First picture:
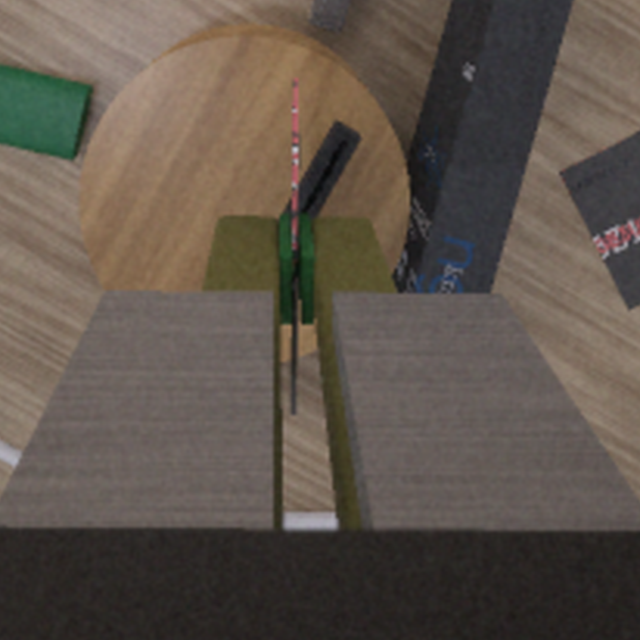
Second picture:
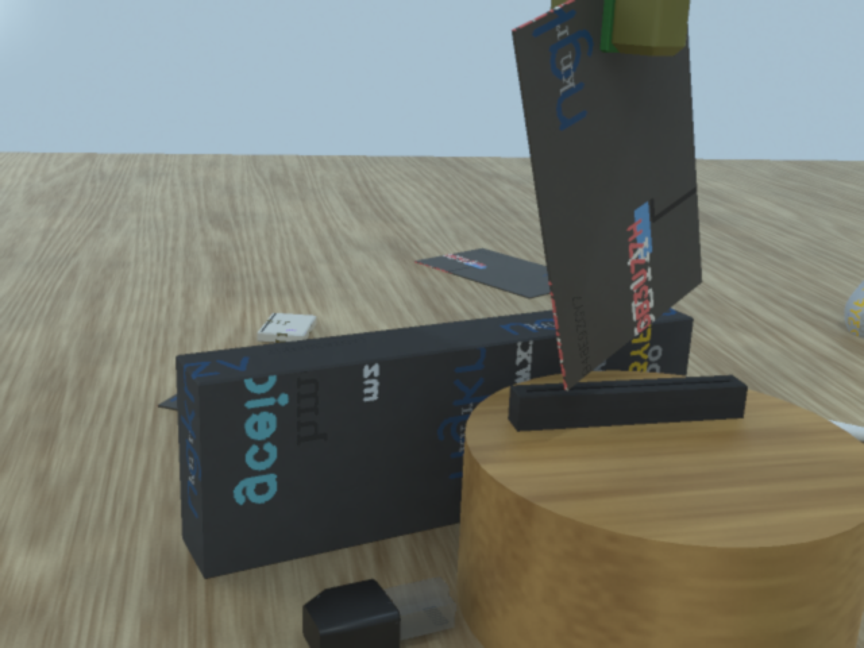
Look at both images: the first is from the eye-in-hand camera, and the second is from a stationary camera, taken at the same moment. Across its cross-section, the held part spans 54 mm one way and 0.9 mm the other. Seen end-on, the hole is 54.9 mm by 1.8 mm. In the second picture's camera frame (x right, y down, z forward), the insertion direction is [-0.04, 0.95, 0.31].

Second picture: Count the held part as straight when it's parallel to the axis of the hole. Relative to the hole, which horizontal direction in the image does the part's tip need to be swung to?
Left

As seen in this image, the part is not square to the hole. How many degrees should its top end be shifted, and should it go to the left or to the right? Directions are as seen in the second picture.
10 degrees, to the right

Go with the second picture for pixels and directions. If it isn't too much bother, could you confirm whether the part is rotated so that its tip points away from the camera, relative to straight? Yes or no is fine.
Yes

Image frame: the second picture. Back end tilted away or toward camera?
toward

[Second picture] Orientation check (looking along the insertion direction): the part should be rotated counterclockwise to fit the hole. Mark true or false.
False

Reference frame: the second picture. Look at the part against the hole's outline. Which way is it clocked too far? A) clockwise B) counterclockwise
B

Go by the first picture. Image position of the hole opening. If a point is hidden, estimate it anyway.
[296, 225]

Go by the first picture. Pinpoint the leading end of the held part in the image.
[297, 241]

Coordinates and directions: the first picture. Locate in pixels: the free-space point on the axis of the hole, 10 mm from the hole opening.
[297, 237]

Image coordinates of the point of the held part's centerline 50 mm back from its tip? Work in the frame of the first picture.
[295, 239]

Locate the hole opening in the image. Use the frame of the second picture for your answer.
[630, 384]

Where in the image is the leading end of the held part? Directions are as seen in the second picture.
[637, 333]

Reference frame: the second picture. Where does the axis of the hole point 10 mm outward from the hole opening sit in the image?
[635, 347]

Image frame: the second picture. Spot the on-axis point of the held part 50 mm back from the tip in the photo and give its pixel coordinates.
[618, 147]

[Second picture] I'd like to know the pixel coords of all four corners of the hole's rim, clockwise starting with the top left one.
[527, 388], [726, 378], [729, 381], [530, 391]

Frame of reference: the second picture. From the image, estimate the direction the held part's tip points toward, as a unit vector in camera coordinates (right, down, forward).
[0.19, 0.83, 0.53]

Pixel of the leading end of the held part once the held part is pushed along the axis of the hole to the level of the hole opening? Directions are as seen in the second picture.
[631, 385]

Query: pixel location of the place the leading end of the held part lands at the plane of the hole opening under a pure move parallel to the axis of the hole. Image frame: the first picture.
[295, 225]

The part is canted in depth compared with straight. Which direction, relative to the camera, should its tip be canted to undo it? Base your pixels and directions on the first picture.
Toward the camera

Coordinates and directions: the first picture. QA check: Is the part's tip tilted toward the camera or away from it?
The tip is tilted 20° away from the camera.
